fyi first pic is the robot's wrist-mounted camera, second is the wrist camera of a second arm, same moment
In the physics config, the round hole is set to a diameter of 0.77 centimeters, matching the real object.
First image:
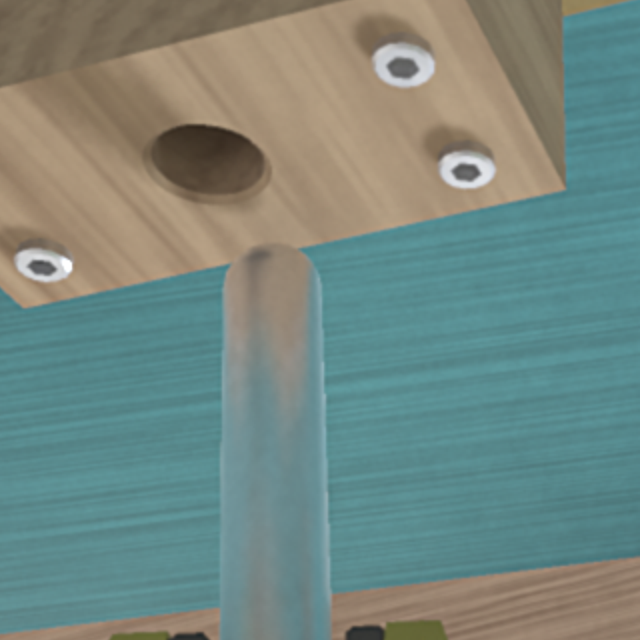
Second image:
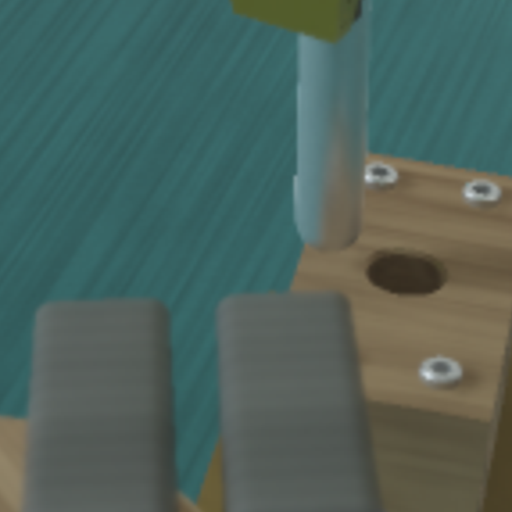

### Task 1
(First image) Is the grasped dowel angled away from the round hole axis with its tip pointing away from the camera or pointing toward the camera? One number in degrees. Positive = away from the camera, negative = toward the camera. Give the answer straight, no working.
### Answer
0
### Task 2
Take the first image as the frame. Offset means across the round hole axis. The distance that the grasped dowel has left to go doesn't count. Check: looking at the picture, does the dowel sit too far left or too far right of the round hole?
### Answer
Too far right
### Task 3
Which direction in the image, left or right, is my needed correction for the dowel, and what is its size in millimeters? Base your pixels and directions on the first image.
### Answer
Left, 5 mm
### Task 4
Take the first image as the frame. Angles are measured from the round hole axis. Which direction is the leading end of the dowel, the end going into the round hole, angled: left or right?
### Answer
left
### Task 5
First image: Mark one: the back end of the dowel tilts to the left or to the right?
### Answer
right
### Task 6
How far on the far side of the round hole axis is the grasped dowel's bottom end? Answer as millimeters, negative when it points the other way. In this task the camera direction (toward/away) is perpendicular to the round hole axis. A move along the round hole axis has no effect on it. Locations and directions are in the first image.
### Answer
6
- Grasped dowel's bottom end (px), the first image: (272, 251)
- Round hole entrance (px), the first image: (207, 165)
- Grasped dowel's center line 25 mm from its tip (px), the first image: (275, 569)
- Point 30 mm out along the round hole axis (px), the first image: (147, 560)
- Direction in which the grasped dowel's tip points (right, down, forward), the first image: [-0.14, -0.83, 0.54]
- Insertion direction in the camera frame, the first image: [-0.04, -0.82, 0.57]
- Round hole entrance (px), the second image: (405, 271)
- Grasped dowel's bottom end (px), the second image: (328, 245)
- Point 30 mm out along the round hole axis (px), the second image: (439, 11)
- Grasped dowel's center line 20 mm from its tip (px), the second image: (333, 81)
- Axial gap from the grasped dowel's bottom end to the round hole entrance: 2 mm
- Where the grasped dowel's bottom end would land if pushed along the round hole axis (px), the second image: (326, 263)
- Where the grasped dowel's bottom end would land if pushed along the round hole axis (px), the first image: (275, 228)
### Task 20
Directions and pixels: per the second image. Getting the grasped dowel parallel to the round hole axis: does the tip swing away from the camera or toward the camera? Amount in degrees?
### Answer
Toward, 4°
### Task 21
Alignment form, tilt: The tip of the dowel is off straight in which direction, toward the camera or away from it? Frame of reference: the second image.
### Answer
The tip is off straight by 4° away from the camera.
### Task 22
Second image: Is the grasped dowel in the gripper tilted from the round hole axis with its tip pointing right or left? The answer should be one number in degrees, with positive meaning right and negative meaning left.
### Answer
4
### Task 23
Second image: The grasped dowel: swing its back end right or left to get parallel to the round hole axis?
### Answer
Right
